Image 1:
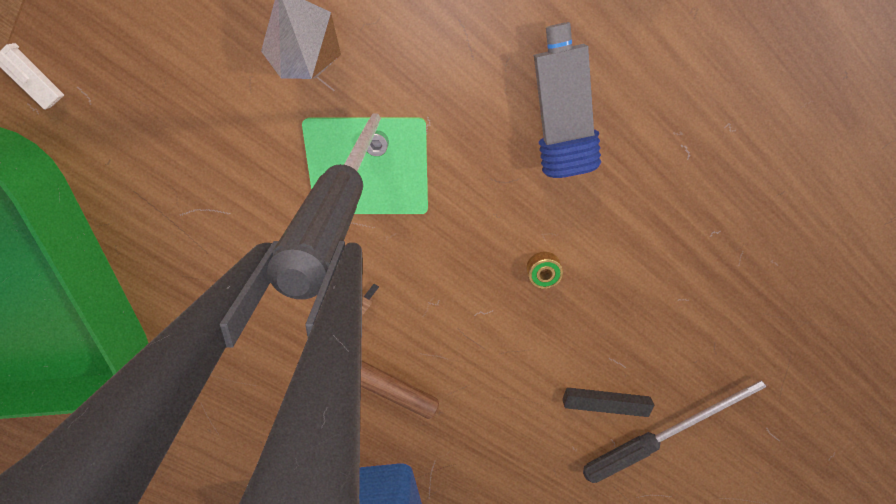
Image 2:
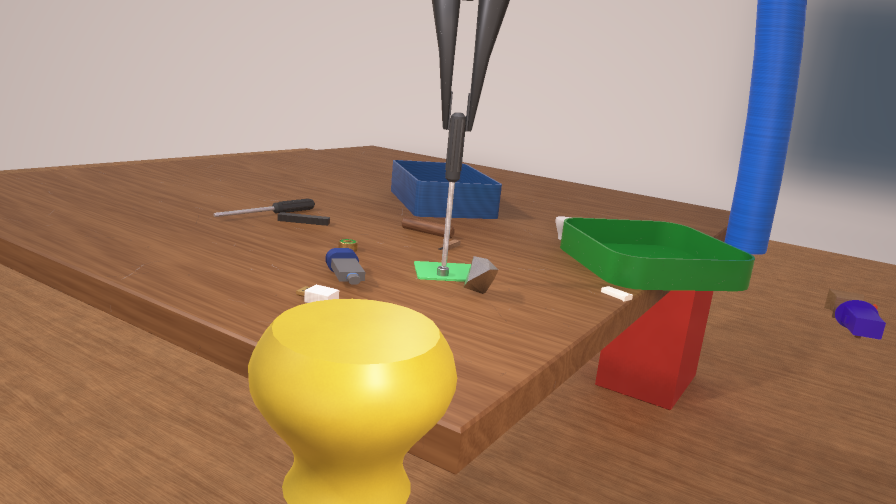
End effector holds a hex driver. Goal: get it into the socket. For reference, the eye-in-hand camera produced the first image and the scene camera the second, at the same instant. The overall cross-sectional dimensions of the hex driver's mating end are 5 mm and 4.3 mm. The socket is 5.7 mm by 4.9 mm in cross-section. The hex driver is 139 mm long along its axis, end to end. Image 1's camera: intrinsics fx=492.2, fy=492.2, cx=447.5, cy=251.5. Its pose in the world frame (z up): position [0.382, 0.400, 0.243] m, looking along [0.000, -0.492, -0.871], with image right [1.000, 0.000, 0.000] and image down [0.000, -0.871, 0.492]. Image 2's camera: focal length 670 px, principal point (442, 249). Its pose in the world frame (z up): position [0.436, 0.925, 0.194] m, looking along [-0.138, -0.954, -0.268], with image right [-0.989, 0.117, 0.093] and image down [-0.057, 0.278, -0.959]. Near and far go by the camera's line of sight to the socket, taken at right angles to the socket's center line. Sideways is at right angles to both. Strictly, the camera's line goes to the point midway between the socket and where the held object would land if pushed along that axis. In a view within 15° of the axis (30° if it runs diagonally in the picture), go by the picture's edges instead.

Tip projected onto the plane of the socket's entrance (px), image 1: (377, 114)
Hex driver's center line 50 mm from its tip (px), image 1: (358, 152)
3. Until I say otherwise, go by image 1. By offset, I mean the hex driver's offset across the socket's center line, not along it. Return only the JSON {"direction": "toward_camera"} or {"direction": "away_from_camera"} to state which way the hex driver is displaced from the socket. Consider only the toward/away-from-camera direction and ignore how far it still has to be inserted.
{"direction": "toward_camera"}
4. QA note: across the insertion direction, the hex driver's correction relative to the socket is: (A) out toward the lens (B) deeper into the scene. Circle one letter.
B
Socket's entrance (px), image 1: (375, 145)
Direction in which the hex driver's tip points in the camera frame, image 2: [-0.09, 0.96, 0.27]
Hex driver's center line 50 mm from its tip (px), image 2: (449, 212)
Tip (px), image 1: (375, 118)
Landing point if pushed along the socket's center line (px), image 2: (443, 272)
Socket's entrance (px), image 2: (443, 267)
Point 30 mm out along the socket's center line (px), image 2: (446, 237)
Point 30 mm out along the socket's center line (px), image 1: (366, 166)
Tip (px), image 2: (443, 265)
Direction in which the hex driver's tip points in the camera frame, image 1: [0.00, -0.49, 0.87]
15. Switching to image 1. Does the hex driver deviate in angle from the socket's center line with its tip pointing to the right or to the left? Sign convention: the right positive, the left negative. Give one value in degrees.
0.0
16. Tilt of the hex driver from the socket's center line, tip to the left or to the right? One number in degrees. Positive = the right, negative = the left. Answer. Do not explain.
0.0
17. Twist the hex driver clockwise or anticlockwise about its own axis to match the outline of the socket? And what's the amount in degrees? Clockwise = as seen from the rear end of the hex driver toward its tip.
0.0°
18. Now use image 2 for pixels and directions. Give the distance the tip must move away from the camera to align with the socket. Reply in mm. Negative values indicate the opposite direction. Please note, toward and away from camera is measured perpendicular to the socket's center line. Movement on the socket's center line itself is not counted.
15.1
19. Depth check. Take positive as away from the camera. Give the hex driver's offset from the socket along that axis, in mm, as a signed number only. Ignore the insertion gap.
-15.1
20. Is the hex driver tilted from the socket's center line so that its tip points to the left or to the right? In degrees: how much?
0.0°
